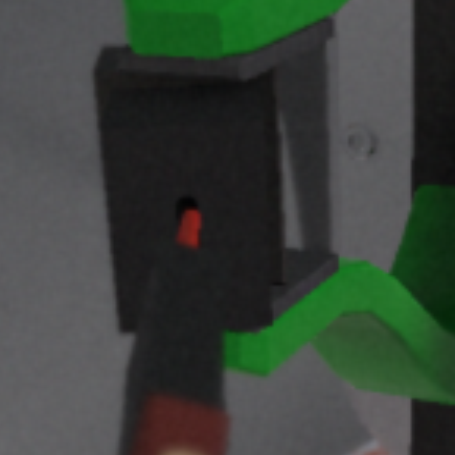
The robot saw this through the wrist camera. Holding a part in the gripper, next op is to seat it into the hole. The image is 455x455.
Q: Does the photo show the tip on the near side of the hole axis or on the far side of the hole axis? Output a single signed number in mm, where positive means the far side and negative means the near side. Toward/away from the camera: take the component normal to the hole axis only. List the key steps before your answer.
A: Tip at [184, 243], hole at [188, 231]
Gap along the axis ≈ 16.8 mm
Pushed straight in, it lands at [191, 172]
Its miss has a component of 59.3 px to the near side
Scale that way ≈ 12.57 px/mm
Offset = 59.3 / 12.57 = 4.7 mm
=> -4.7
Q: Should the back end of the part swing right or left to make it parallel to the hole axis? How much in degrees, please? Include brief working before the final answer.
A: Tip at [184, 243]
20 mm back along its center line: [171, 372]
If it were straight, that would be at [171, 362]
The difference has a component of 1.4 px right
At about 18.19 px/mm, that's 1.4 / 18.19 = 0.1 mm
Its back end leans asin(0.1 / 20) = 0° that way
=> 0 deg
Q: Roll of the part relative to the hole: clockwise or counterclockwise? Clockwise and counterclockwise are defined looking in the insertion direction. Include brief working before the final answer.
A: Across its tip, its midline runs from [176, 241] to [191, 245]
Matched to the hole, that would run from [176, 244] to [191, 243]
So it's rolled about 19° clockwise
=> clockwise
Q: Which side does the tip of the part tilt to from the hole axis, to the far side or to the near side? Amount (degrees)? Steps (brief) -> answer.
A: If it were straight, the part would be seen about 19° from end-on
It's seen about 20° from end-on
Its back end leans 20 - 19 = 1° to the far side, so its tip points to the near side
=> 1 deg to the near side
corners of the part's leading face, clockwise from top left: [185, 207], [200, 211], [182, 279], [167, 275]
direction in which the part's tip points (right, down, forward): [0.01, -0.52, 0.85]
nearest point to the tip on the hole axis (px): [180, 310]
